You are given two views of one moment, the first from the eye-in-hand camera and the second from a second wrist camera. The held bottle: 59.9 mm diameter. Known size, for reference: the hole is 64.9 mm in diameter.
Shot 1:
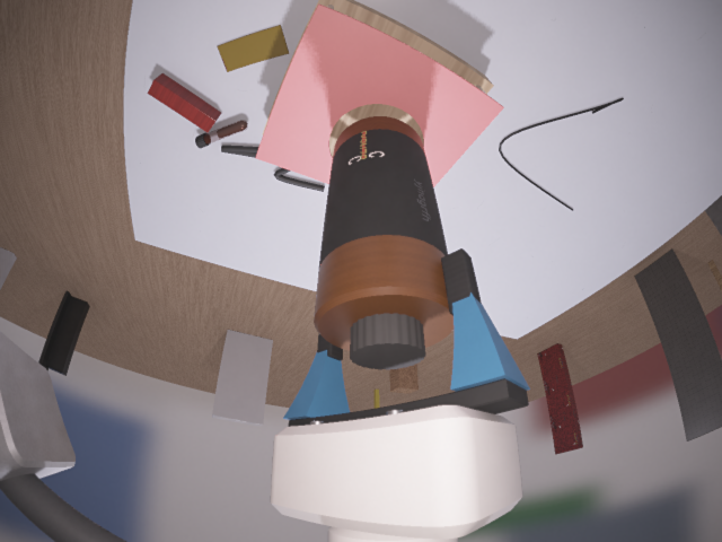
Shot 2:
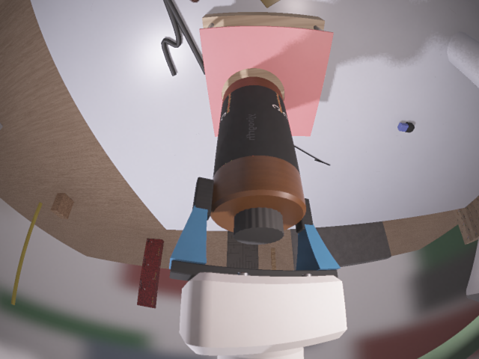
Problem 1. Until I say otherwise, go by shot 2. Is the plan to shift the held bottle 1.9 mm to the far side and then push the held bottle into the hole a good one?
No. That move goes the wrong way. Move the held bottle 1.9 mm to the near side. Then slide it straight in.

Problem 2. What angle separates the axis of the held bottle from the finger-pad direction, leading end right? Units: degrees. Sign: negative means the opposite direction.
-0.1
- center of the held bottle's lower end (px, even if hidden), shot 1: (378, 154)
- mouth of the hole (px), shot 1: (376, 146)
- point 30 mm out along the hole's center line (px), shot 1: (377, 172)
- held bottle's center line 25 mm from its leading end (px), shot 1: (380, 176)
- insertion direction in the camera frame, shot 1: [0.00, -0.81, 0.59]
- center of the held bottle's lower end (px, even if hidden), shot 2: (252, 101)
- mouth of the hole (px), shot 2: (253, 96)
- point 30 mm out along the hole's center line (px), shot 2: (254, 113)
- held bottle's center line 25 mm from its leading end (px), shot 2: (253, 116)
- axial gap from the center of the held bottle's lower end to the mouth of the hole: 7.7 mm
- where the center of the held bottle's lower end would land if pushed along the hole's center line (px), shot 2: (252, 97)
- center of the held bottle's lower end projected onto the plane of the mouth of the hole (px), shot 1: (378, 148)

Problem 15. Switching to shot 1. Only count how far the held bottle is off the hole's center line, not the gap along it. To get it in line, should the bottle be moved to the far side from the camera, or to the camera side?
To the camera side, 1.7 mm.
